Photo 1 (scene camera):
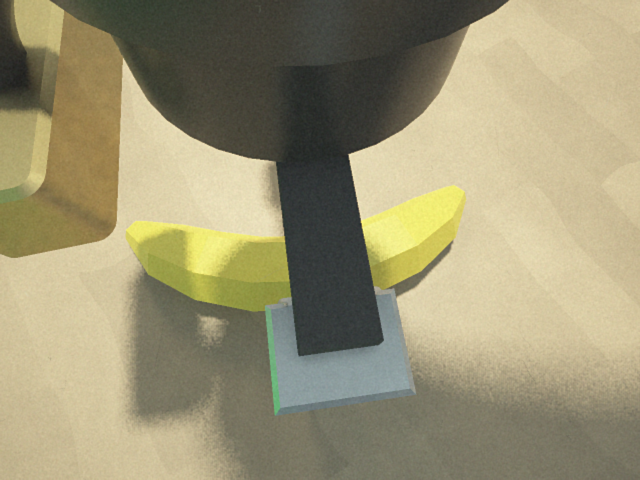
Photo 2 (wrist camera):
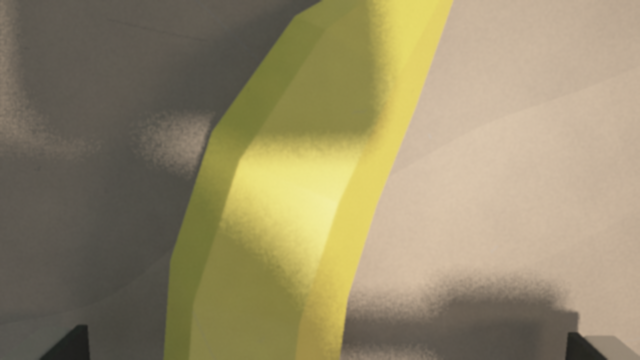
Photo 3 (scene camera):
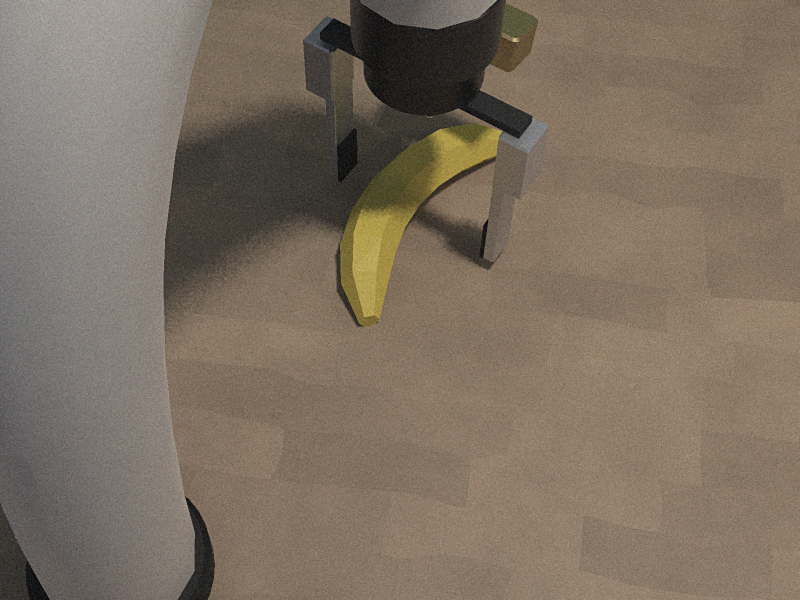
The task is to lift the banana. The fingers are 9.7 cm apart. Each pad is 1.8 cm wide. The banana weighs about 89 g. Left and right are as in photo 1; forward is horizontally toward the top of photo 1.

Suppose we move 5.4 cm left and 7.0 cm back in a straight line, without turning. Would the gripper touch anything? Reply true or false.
true
